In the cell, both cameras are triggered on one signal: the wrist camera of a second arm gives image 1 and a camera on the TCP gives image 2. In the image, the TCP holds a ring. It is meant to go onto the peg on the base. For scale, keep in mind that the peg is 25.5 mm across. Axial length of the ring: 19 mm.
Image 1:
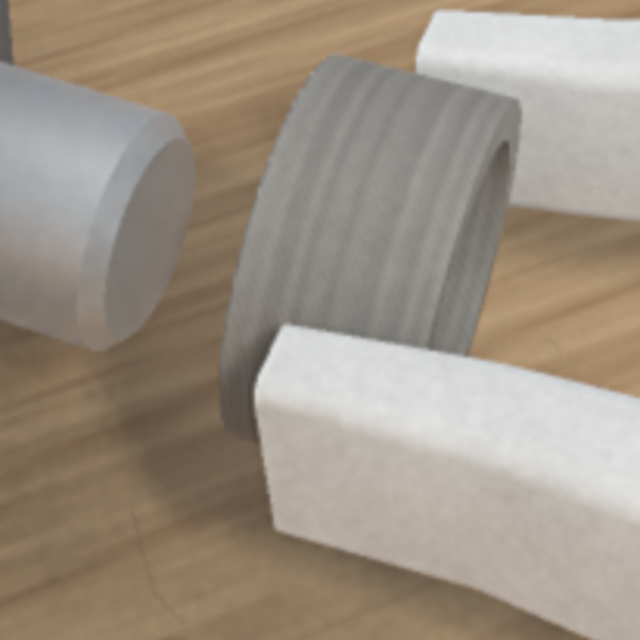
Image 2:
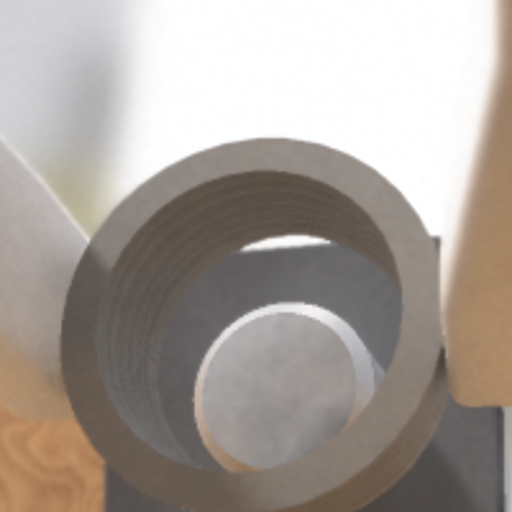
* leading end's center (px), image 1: [287, 246]
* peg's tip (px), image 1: [151, 239]
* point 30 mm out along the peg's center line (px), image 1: [429, 330]
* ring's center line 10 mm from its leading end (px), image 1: [381, 272]
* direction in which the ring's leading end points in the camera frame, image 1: [-0.94, -0.26, 0.23]
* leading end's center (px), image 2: [283, 361]
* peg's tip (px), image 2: [277, 389]
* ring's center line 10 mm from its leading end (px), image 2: [263, 338]
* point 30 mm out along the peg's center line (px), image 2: [195, 325]
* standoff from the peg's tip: 13 mm
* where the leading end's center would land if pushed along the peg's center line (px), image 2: [310, 385]
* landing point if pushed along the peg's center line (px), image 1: [170, 209]
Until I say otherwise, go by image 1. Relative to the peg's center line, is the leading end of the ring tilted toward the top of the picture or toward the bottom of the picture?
down
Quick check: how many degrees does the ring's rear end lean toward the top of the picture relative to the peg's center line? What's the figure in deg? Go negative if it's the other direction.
2
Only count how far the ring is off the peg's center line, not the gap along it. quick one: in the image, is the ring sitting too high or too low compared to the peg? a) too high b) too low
a
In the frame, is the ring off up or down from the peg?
up
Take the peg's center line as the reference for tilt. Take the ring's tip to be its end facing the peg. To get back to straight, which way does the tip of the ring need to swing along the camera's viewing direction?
Away from the camera
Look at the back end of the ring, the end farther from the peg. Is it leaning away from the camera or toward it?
Away
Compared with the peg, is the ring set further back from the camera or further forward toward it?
Further back
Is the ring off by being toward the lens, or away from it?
Away from the lens, 3 mm.
